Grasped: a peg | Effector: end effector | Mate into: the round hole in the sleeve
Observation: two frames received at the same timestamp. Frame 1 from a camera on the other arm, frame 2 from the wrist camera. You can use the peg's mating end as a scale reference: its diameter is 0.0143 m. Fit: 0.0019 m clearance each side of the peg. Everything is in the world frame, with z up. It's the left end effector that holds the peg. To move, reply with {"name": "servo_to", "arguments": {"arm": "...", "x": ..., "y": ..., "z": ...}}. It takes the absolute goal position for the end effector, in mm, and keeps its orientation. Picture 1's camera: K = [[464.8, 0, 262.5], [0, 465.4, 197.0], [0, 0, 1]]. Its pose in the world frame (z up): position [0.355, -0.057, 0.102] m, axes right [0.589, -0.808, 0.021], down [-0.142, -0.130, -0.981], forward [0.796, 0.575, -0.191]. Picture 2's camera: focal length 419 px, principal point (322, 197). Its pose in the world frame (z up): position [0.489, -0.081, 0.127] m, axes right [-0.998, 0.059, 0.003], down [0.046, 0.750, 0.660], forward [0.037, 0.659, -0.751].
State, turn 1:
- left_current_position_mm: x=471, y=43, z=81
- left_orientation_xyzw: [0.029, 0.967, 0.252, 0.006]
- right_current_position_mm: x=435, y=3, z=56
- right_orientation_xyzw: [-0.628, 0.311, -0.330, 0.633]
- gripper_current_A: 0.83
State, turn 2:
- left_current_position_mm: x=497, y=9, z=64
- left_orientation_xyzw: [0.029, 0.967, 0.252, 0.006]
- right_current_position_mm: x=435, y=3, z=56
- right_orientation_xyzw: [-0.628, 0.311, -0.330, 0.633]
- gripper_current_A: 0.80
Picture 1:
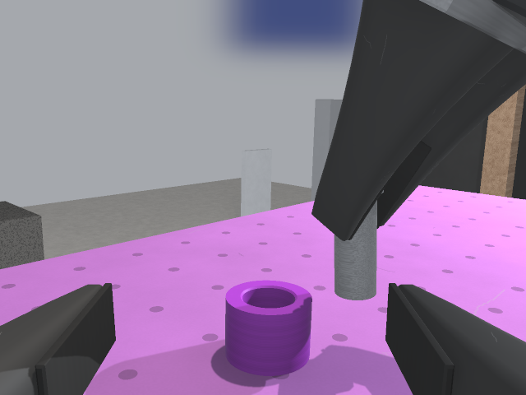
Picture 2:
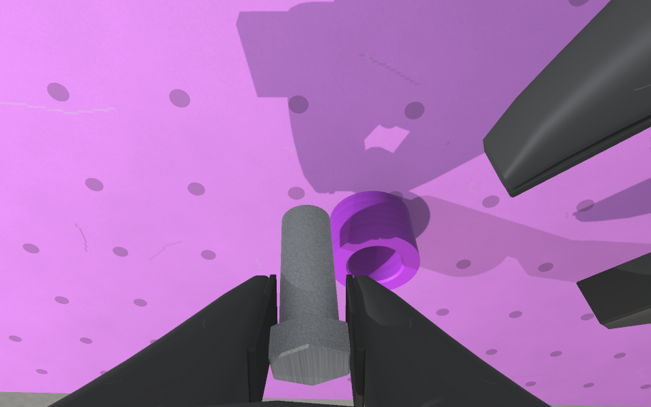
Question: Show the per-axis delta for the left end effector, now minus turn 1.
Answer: x=26, y=-34, z=-17
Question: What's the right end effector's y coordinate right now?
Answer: 3 mm
